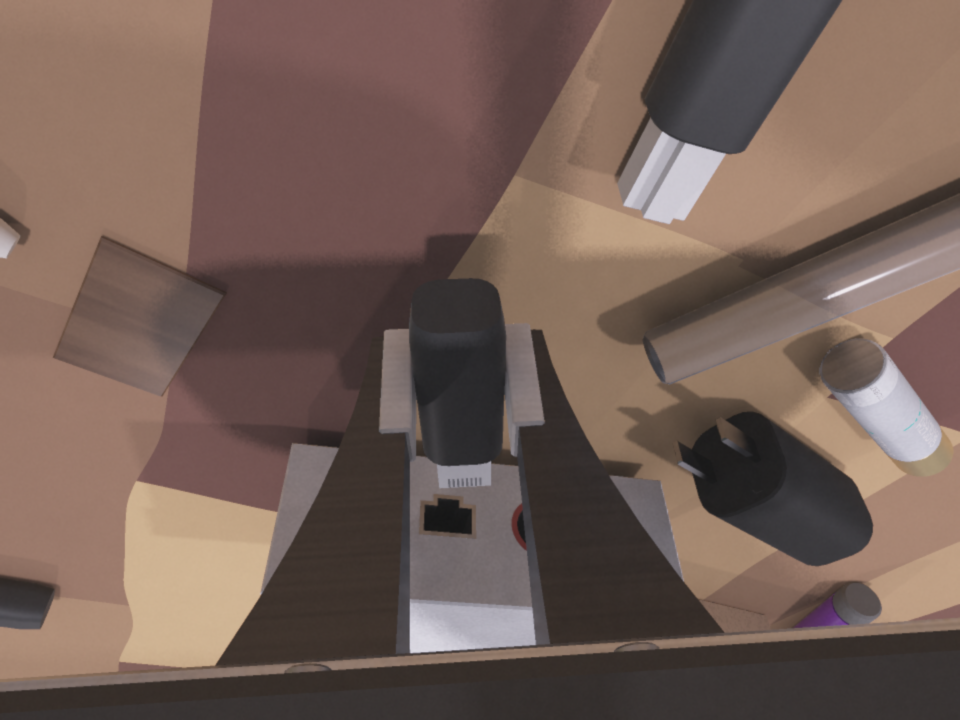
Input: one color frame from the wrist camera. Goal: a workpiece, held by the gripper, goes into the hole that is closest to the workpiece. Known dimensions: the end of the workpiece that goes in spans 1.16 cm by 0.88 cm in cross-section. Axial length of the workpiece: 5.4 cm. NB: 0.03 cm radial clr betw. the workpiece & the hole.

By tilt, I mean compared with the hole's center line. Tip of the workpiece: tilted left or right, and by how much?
Right by 12°

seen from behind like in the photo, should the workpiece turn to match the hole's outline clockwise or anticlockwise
clockwise

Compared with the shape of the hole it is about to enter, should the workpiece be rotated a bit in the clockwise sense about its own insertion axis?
Yes

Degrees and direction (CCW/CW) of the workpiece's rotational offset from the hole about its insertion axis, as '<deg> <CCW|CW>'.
3 CCW

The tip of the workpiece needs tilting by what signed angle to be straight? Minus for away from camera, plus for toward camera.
+4°

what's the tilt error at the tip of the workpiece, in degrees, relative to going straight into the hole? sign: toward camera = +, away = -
-4°

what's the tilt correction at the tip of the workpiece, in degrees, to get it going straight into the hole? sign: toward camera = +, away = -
+4°
